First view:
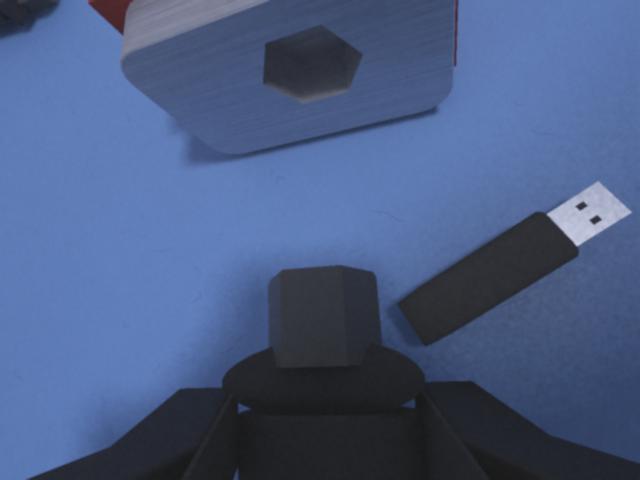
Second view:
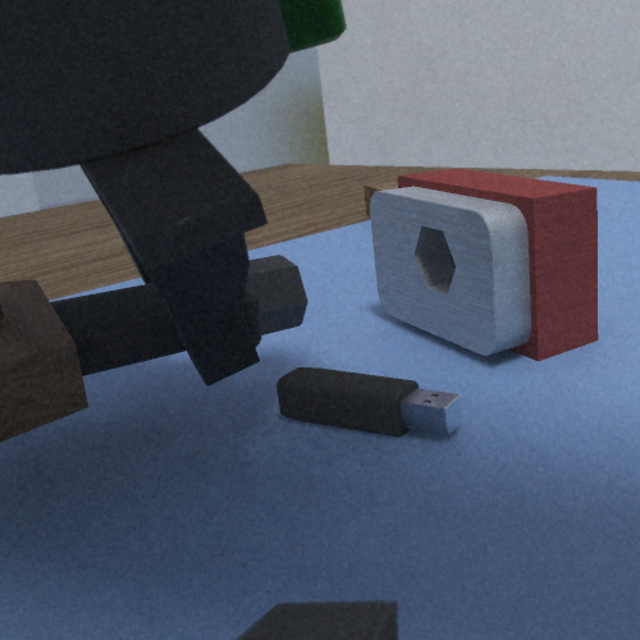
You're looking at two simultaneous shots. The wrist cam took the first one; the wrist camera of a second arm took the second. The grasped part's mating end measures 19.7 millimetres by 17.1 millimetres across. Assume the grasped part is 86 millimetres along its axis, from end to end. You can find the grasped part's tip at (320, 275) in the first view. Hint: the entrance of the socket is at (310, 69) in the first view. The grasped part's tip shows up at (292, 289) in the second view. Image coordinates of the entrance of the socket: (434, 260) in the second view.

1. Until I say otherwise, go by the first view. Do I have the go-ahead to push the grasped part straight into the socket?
No. Roll the grasped part 8° counterclockwise, as seen from its back end. Then guide it straight in.
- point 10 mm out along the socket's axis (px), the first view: (312, 109)
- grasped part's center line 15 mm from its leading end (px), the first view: (324, 363)
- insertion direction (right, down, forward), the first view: [-0.04, -0.96, 0.27]
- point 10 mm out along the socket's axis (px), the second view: (405, 266)
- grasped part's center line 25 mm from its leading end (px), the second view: (193, 310)
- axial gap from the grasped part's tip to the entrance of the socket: 44.8 mm
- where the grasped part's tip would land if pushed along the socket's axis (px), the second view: (434, 259)
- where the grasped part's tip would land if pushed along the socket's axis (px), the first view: (310, 68)
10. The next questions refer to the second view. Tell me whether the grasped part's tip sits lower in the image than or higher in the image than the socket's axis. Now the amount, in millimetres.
0.3 mm higher
